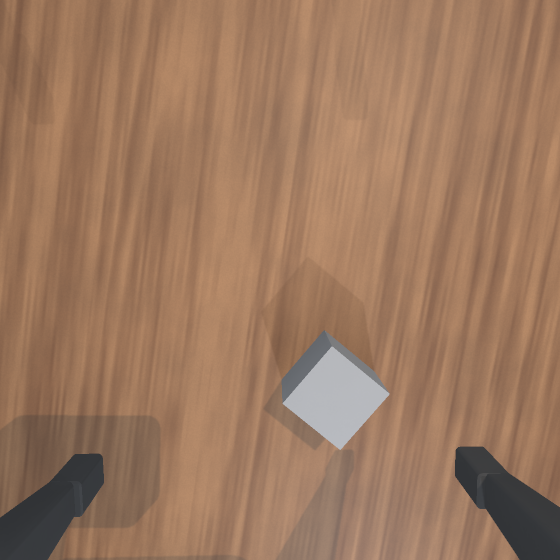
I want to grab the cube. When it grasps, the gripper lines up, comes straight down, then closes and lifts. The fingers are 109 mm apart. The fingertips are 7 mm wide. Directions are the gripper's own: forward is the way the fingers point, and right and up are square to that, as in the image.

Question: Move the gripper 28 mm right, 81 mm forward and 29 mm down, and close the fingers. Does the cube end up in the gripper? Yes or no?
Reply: No
